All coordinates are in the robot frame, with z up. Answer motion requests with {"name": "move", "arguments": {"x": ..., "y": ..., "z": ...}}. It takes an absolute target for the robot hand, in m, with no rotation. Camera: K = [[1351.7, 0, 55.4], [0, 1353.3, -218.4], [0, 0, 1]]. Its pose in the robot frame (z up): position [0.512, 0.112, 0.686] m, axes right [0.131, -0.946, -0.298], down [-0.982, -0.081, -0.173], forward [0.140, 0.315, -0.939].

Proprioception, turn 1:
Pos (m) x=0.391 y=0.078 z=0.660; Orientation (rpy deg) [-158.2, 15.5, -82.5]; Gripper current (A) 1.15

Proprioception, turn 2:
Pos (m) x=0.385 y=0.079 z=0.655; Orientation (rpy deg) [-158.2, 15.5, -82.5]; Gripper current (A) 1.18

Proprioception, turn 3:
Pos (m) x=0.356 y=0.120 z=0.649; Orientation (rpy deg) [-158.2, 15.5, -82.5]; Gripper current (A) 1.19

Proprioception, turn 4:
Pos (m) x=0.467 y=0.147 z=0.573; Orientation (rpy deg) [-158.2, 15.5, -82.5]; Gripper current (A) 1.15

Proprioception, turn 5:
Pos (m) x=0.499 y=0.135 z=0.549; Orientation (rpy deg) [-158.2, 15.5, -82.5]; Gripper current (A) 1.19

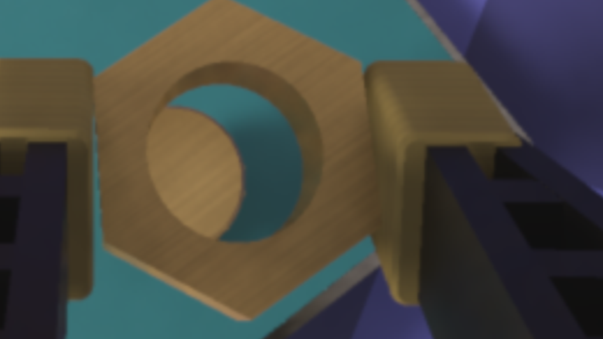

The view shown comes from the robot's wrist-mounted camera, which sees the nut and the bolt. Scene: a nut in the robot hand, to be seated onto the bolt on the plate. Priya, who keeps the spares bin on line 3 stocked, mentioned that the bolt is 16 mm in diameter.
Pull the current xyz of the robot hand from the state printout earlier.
x=0.499 y=0.135 z=0.549
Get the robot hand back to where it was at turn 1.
{"name": "move", "arguments": {"x": 0.391, "y": 0.078, "z": 0.660}}
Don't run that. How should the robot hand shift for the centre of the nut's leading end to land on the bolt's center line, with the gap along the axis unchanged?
{"name": "move", "arguments": {"x": 0.498, "y": 0.139, "z": 0.550}}
